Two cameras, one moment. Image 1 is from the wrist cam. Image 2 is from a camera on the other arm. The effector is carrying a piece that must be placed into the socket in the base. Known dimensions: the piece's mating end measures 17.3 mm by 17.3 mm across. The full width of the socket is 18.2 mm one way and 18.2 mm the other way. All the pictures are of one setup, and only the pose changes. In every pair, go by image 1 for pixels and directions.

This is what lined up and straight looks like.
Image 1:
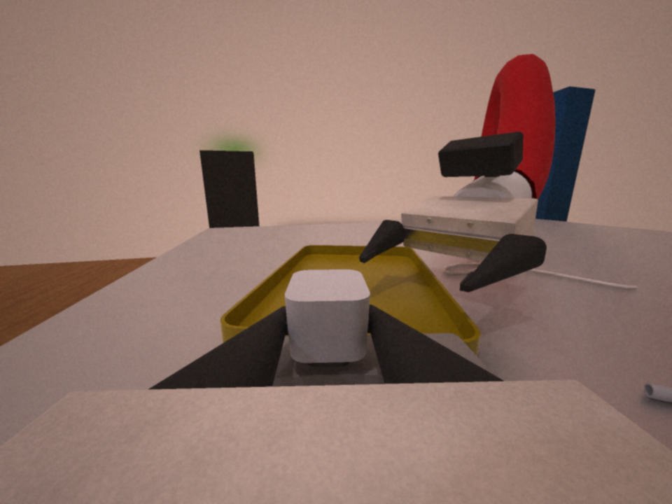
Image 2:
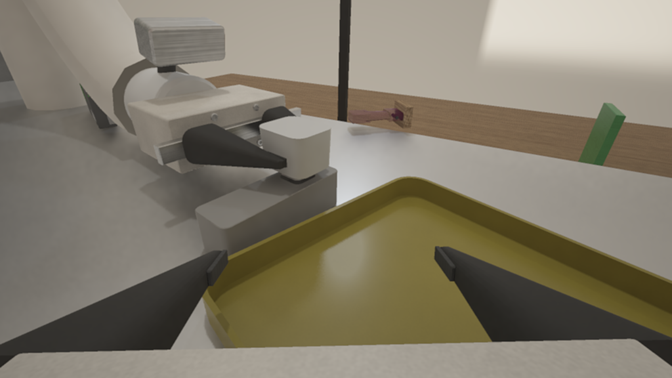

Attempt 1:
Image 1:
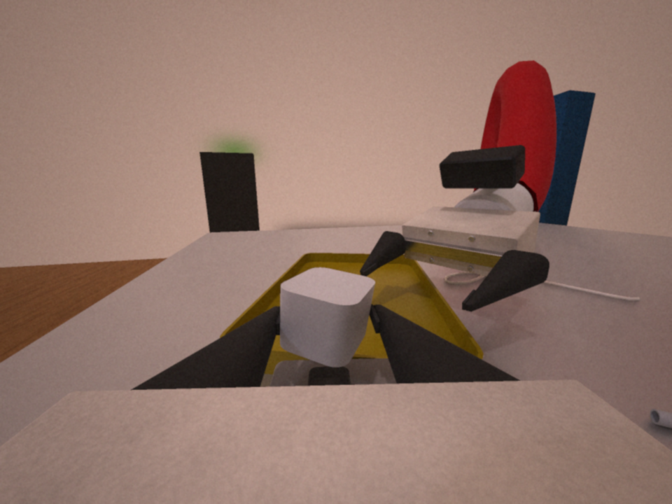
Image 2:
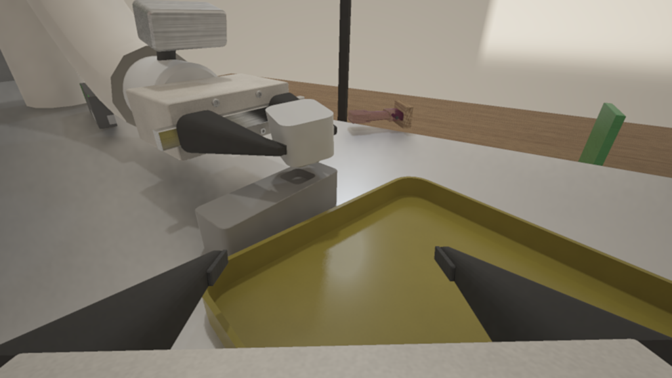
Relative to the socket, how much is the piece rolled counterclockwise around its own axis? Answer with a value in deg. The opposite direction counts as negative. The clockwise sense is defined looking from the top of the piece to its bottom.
-24
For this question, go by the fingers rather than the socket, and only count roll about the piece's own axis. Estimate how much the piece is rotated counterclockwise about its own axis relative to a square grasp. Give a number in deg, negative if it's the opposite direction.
-24
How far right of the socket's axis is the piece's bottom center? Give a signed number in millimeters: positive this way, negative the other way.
-2
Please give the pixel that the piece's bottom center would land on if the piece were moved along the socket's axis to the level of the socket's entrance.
(324, 373)
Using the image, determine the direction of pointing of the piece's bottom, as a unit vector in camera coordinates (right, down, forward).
[-0.10, 0.96, 0.25]
